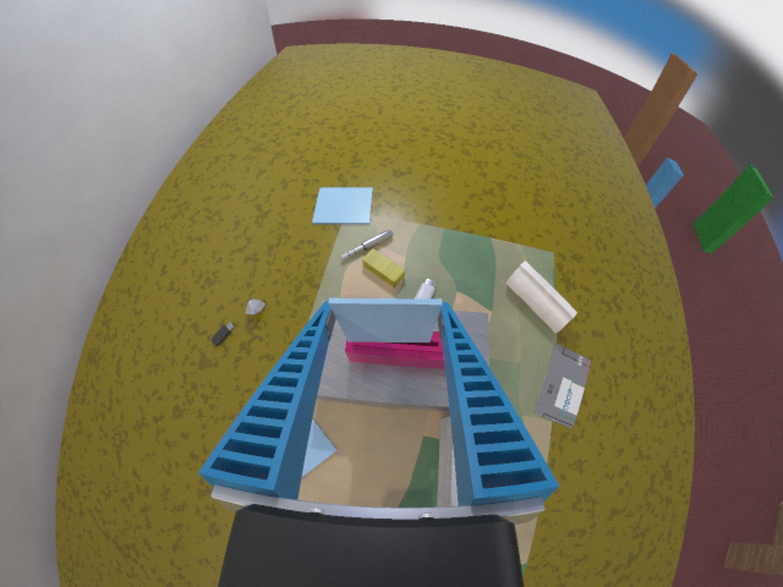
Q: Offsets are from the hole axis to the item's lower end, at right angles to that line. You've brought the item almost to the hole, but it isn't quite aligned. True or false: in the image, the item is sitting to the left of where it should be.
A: True
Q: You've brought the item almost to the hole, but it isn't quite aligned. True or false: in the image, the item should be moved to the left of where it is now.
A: False
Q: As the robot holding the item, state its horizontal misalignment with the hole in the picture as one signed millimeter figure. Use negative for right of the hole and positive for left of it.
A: +7.6 mm
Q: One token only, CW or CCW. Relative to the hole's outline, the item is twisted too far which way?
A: CCW
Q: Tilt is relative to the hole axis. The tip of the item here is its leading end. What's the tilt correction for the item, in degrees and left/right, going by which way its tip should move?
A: 2° left
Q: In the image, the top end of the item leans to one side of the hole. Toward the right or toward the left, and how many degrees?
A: Toward the left, 2°
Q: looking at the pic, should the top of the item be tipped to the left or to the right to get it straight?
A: right
